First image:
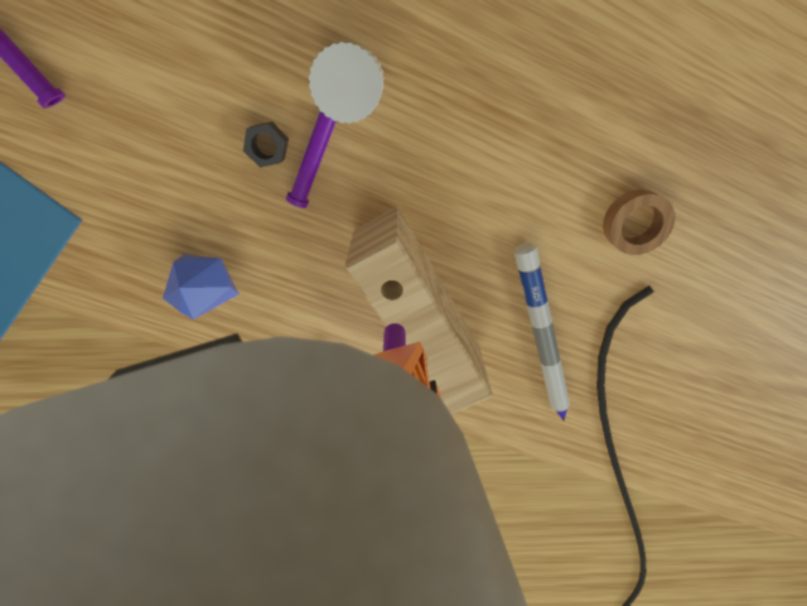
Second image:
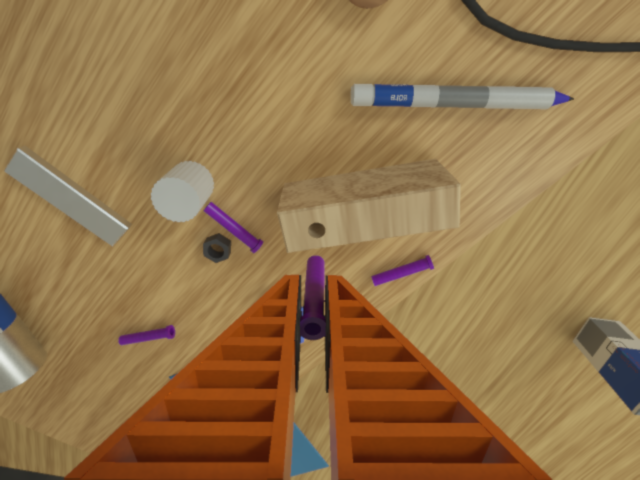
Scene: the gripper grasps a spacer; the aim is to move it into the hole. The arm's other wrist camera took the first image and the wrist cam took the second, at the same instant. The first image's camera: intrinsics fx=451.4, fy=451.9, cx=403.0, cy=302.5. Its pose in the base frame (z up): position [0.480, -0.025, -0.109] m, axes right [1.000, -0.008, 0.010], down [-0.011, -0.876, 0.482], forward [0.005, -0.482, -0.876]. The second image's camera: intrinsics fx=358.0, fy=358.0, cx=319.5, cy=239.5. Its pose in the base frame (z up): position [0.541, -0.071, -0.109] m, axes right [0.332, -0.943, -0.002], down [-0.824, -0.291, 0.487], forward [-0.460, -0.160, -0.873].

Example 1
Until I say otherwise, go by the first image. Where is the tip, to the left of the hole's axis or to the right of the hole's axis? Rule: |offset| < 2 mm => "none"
none
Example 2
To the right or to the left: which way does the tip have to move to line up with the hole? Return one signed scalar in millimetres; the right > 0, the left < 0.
-1.1
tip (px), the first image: [394, 332]
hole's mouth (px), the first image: [392, 290]
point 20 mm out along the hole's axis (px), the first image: [391, 322]
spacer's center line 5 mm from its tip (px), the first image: [394, 342]
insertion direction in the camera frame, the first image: [-0.01, -0.48, 0.88]
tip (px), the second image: [315, 262]
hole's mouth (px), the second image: [316, 230]
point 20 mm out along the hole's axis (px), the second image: [316, 256]
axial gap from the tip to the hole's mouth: 26.1 mm
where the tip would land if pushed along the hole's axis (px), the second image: [316, 227]
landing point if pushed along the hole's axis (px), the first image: [395, 288]
